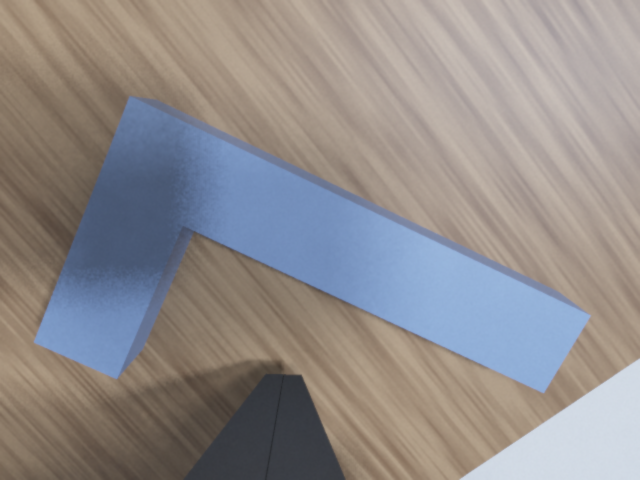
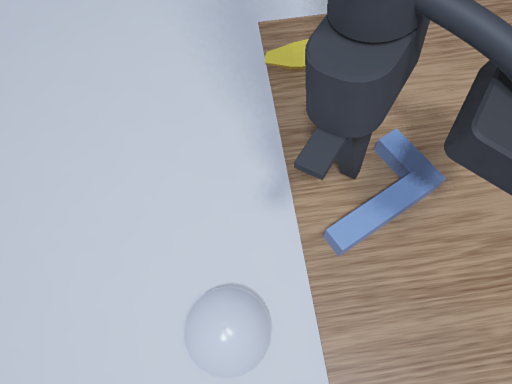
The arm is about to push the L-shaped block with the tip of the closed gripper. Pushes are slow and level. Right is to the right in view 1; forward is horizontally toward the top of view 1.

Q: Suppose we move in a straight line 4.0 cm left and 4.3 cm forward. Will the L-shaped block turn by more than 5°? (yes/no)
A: yes
